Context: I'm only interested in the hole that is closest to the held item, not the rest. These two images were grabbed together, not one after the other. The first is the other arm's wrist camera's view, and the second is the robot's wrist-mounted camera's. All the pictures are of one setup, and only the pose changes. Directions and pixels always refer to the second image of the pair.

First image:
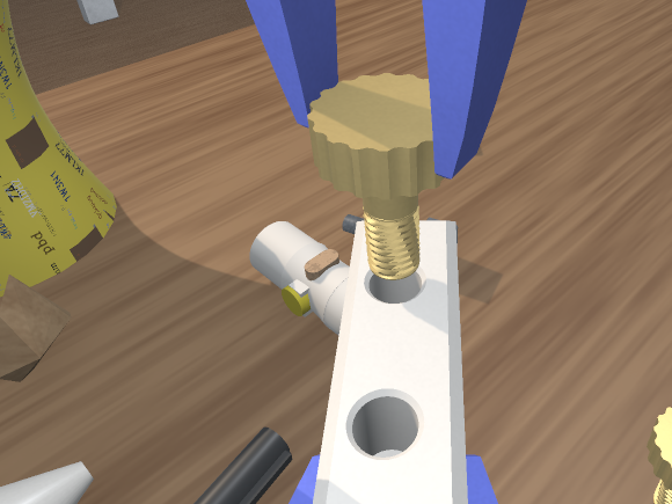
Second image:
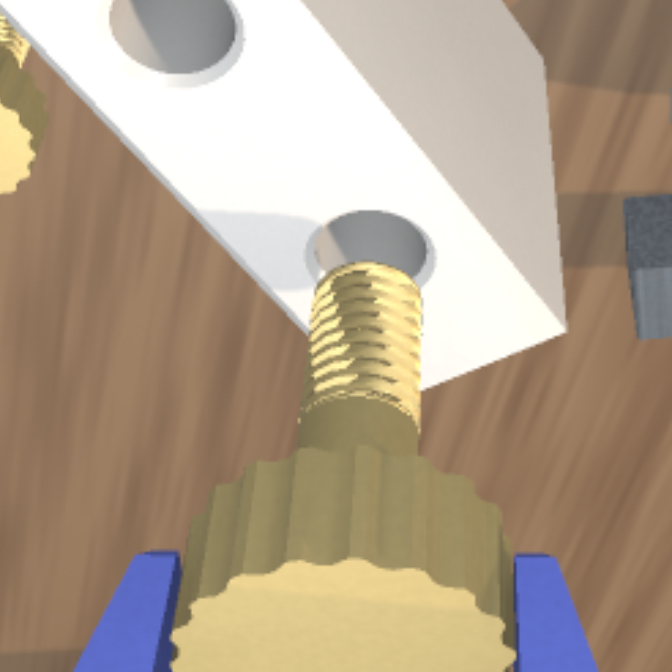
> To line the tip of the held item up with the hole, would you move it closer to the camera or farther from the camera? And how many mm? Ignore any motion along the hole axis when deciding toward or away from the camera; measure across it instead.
0.0 mm
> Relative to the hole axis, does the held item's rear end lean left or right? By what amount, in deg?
0°
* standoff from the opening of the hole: 4.8 mm

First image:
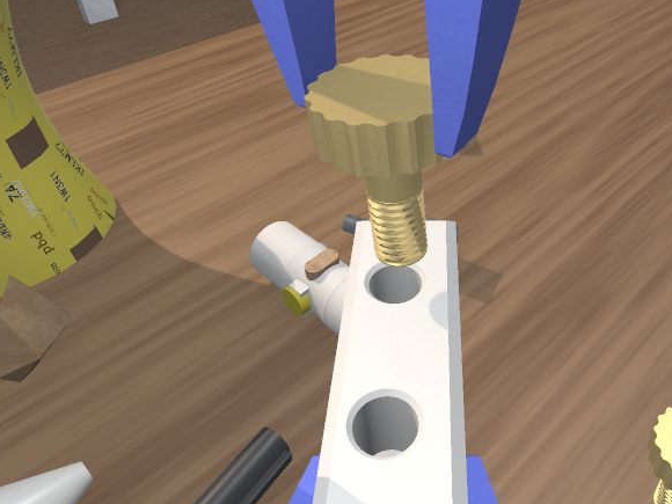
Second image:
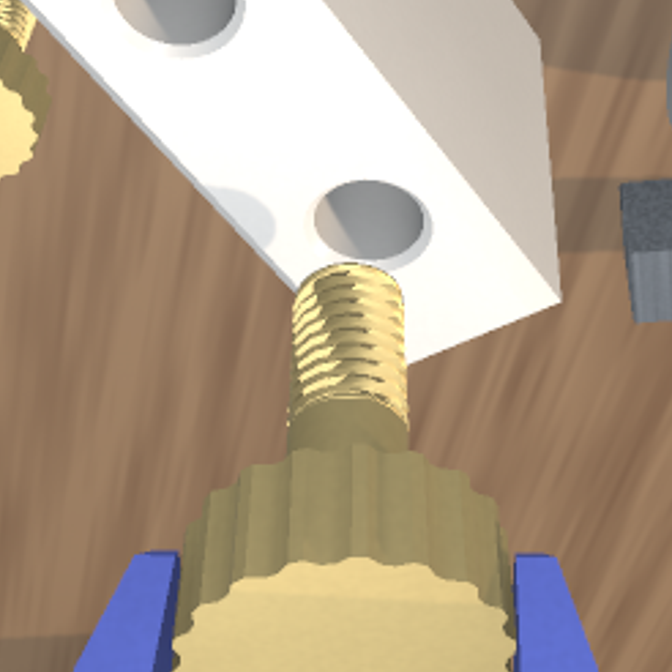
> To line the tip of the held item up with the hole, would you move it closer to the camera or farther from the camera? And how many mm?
0.8 mm closer
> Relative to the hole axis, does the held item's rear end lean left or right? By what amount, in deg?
3° right
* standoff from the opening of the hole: 8.2 mm
